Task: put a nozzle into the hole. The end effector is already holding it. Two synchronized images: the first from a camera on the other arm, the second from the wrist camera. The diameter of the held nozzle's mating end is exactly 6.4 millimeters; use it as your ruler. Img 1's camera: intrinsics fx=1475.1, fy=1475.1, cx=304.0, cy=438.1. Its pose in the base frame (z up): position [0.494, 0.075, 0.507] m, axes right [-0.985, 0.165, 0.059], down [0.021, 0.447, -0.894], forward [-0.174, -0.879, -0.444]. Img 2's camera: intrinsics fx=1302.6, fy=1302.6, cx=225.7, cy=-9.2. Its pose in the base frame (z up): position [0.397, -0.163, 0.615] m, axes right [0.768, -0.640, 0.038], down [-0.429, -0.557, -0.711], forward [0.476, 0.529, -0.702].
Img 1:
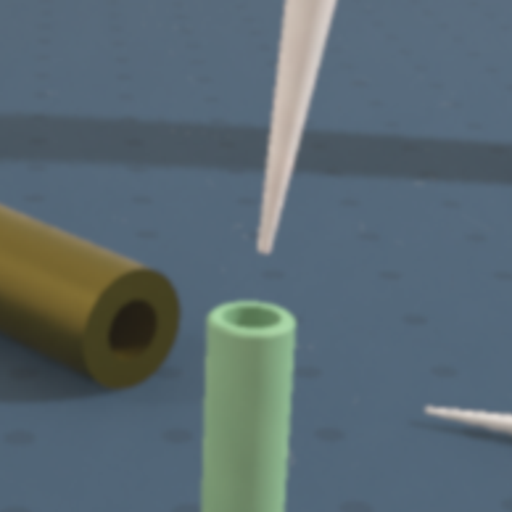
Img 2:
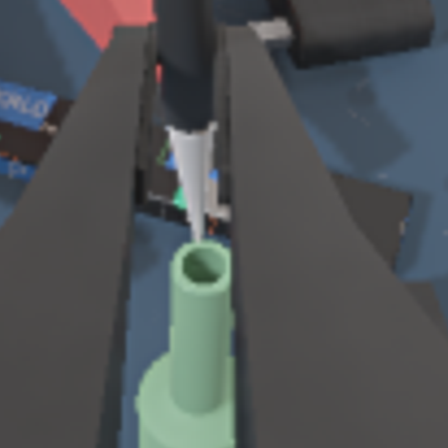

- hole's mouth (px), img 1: (251, 316)
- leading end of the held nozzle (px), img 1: (263, 251)
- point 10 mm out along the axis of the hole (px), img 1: (255, 232)
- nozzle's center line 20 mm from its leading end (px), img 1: (297, 68)
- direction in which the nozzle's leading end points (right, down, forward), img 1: [-0.19, 0.93, 0.32]
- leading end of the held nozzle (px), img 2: (198, 237)
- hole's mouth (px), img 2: (204, 265)
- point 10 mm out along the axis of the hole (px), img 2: (205, 227)
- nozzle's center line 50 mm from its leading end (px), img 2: (186, 57)
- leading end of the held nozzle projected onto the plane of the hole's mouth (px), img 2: (197, 267)
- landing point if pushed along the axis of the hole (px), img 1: (260, 318)

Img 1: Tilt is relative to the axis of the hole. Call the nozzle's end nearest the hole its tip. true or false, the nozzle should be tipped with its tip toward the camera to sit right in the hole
false

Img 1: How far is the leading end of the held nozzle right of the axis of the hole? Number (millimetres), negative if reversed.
1.0

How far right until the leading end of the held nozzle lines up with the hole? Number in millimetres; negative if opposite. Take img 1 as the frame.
-1.0

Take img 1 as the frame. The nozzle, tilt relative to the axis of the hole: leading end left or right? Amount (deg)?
left, 8 degrees

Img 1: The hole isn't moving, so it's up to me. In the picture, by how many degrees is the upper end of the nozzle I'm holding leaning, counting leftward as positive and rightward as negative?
-8°
